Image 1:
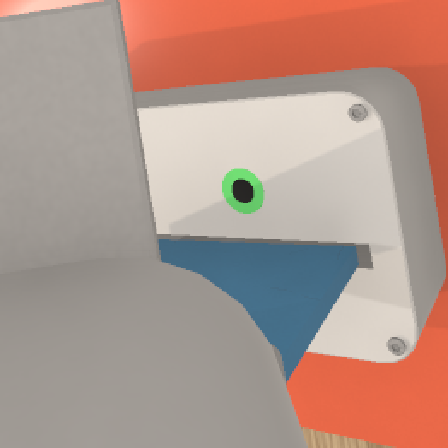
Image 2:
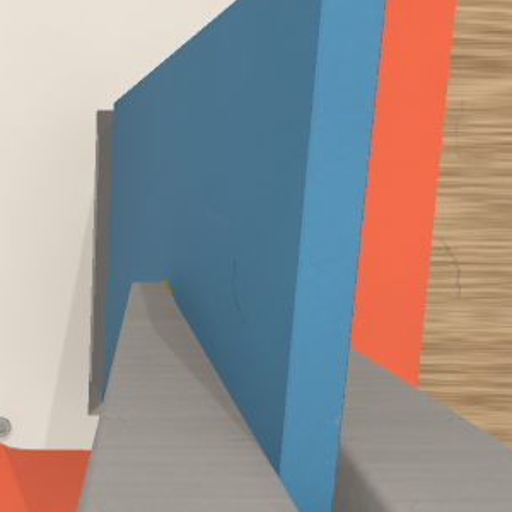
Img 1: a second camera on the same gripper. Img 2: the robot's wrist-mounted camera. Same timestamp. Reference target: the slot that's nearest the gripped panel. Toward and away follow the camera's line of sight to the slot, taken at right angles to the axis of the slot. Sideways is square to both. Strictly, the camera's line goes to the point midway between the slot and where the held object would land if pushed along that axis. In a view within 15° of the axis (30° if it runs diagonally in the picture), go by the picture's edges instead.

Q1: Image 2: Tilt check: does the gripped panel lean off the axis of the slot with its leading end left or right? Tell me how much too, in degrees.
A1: 0.8 degrees right
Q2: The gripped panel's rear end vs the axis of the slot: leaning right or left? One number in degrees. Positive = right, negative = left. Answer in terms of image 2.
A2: -0.8
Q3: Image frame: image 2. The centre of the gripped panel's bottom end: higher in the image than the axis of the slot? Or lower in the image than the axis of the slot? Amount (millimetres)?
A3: 1 mm higher
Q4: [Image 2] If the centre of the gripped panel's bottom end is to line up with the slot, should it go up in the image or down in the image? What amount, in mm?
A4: 1 mm down
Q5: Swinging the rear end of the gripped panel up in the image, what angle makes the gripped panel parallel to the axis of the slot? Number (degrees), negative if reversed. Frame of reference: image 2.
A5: 2.0
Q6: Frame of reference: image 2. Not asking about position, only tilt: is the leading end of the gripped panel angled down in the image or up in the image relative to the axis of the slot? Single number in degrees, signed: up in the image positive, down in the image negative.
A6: 2.0
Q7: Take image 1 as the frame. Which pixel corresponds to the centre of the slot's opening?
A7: x=253, y=249
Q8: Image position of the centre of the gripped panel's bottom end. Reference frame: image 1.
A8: x=241, y=250
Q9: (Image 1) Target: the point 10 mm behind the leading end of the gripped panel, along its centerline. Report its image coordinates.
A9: x=224, y=266
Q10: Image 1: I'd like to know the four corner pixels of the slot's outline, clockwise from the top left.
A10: x=154, y=233, x=369, y=243, x=373, y=269, x=158, y=254
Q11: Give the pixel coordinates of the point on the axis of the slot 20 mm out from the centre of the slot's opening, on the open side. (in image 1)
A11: x=217, y=281
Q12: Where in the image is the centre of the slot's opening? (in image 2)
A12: x=107, y=267
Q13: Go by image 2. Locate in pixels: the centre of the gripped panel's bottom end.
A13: x=118, y=262
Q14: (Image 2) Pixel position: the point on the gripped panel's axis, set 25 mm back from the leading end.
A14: x=147, y=274
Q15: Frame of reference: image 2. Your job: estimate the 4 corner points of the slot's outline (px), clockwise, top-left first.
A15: x=96, y=110, x=128, y=109, x=117, y=415, x=87, y=415
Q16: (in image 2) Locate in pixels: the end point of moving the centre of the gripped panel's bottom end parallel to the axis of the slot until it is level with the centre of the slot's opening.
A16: x=114, y=261
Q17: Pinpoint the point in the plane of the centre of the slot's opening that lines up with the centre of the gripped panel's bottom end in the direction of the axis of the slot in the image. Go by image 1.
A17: x=247, y=244
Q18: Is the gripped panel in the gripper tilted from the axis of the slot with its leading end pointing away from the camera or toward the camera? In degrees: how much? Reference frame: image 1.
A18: 1.1 degrees away
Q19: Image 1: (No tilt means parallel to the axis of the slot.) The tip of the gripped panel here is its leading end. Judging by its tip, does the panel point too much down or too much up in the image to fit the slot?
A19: up
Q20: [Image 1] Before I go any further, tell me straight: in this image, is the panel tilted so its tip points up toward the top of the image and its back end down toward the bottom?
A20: Yes
